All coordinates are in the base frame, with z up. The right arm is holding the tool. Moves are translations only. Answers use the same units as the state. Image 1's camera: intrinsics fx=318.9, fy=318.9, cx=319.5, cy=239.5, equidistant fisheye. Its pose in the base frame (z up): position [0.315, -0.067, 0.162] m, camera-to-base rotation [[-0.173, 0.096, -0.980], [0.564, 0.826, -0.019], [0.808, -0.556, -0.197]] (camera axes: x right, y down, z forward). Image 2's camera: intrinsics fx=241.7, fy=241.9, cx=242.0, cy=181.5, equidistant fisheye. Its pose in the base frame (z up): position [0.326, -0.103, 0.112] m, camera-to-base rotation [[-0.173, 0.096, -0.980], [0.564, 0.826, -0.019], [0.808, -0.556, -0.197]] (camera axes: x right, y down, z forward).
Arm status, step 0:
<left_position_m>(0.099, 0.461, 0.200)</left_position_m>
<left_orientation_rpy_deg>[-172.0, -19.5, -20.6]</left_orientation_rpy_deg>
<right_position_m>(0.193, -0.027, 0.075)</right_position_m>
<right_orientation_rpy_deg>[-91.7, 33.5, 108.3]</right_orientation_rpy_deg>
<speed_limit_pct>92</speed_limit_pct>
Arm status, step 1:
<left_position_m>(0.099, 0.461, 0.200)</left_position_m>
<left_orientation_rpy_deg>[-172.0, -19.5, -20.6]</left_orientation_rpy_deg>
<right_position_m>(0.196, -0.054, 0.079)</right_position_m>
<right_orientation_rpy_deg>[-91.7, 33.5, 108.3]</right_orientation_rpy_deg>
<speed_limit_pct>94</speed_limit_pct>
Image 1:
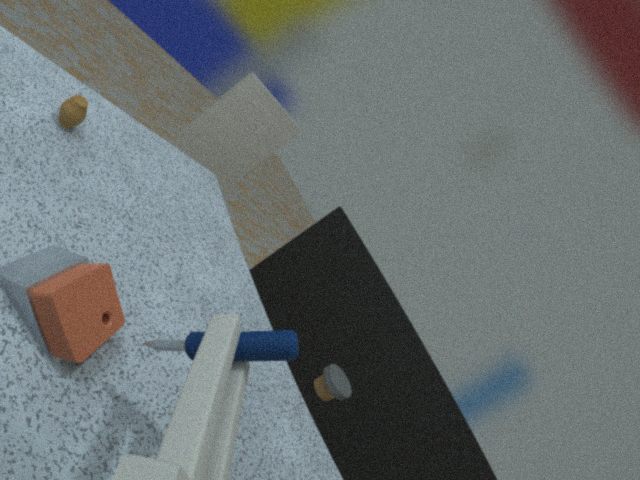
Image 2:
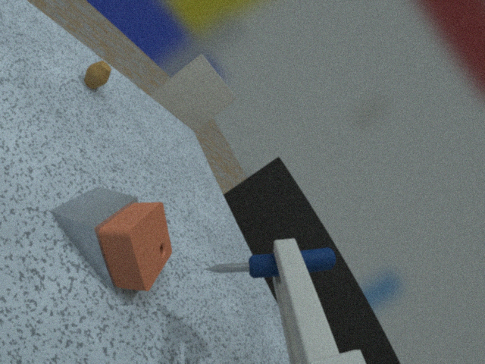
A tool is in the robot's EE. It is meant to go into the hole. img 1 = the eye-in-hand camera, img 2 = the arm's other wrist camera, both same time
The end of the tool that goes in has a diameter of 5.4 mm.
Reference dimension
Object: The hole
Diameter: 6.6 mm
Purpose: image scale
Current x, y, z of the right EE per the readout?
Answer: (0.196, -0.054, 0.079)
